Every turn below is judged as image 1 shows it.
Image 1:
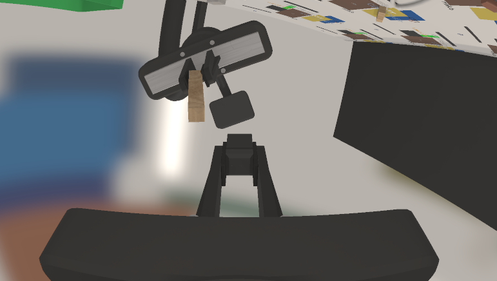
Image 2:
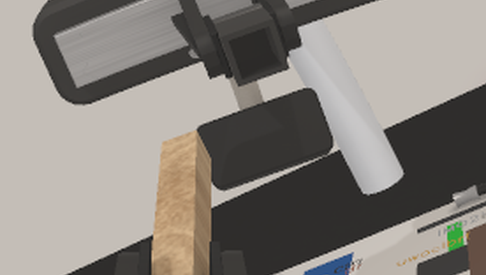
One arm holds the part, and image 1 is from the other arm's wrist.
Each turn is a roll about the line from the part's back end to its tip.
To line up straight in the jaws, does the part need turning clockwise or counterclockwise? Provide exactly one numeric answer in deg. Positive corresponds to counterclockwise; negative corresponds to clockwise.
23.1
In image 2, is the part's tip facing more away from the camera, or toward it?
away
